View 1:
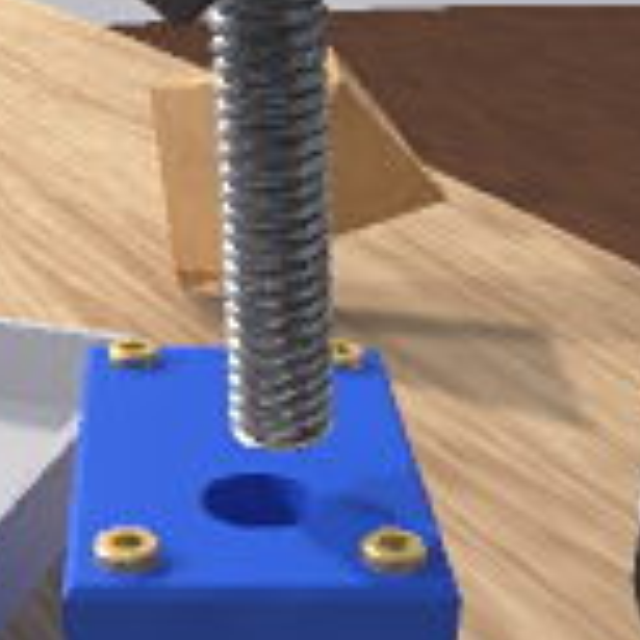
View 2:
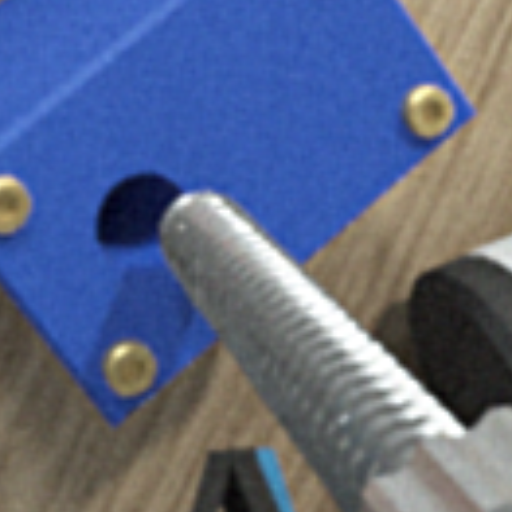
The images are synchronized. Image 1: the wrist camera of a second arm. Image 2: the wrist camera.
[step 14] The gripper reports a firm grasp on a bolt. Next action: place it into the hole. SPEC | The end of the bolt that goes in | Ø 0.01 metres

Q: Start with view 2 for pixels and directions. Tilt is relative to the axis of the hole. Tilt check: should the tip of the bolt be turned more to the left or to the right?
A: left
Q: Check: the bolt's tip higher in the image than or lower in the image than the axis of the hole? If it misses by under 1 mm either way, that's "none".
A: none
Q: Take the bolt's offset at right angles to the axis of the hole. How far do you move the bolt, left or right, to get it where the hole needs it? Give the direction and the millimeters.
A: 4 mm left
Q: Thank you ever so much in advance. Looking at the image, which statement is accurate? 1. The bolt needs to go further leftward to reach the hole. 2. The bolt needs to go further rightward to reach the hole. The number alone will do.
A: 1
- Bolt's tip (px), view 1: (282, 428)
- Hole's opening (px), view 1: (258, 500)
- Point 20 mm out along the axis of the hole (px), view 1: (267, 303)
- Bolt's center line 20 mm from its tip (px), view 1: (276, 238)
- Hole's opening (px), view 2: (143, 222)
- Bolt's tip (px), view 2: (203, 235)
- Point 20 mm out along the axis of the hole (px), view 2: (227, 296)
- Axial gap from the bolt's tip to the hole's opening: 0.006 m
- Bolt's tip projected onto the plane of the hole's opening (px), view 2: (180, 217)
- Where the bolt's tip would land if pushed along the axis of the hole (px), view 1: (279, 482)
